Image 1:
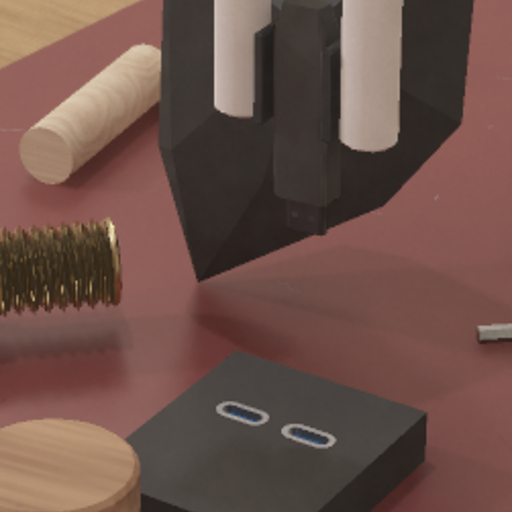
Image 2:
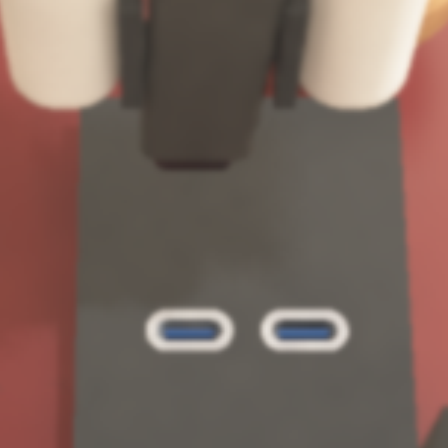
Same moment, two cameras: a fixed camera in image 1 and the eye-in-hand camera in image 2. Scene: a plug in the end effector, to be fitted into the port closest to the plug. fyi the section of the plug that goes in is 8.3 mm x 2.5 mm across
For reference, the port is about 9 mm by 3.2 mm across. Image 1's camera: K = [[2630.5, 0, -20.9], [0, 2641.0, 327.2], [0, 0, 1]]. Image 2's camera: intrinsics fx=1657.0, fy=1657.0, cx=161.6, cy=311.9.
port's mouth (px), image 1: [308, 436]
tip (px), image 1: [307, 230]
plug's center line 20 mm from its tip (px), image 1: [307, 130]
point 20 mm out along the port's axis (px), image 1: [310, 347]
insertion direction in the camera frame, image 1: [0.05, 0.86, 0.50]
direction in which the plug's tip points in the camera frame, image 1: [0.06, 0.89, 0.46]
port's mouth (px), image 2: [189, 330]
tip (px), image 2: [192, 161]
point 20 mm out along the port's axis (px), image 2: [192, 274]
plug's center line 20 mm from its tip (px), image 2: [203, 76]
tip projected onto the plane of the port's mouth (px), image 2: [186, 312]
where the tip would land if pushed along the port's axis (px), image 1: [303, 442]
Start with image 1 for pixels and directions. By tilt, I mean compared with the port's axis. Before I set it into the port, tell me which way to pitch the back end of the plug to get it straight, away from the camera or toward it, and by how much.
Toward the camera by 2.6°
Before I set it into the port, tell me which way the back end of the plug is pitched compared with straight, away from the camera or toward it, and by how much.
Away from the camera by 2.6°
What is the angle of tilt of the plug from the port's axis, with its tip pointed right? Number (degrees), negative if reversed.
+0.9
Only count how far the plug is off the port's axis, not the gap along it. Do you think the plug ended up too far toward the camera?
Yes
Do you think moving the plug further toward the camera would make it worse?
Yes
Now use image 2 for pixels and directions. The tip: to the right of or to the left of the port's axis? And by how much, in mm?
0.5 mm left
